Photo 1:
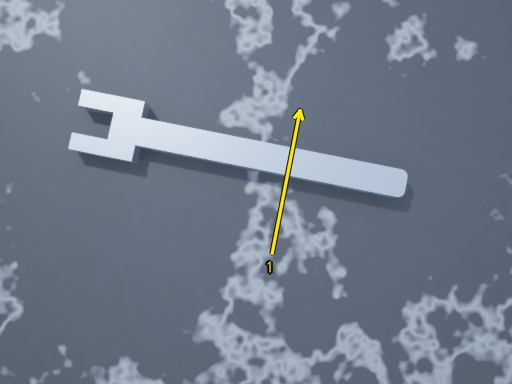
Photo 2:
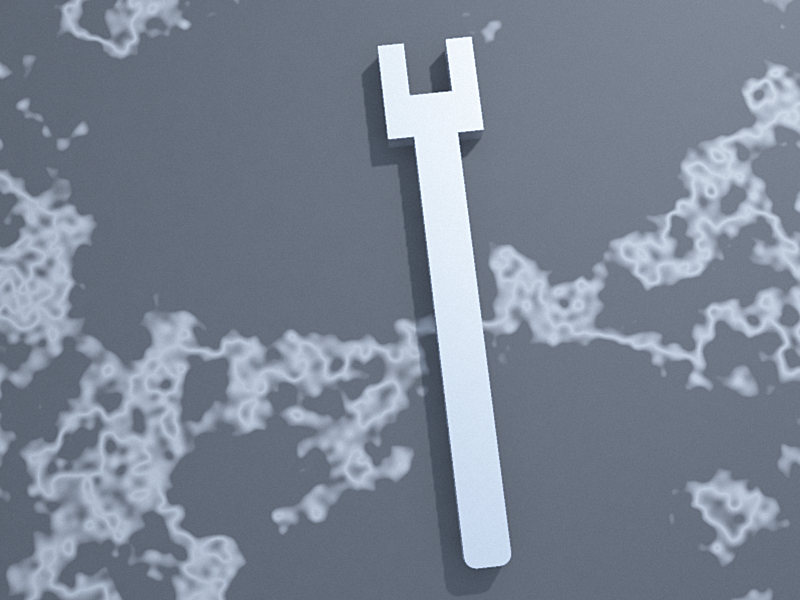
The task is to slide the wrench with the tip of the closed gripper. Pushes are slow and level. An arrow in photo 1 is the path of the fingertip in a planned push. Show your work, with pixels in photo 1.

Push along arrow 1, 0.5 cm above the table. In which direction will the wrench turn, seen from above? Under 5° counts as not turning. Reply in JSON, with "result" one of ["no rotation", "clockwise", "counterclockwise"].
Center of mass: [225, 149]
Path: [272, 253] to [300, 110]
Looking along the push, its line passes 4.0 cm right of the center of mass.
Pushing on the right turns it counterclockwise.
Answer: {"result": "counterclockwise"}
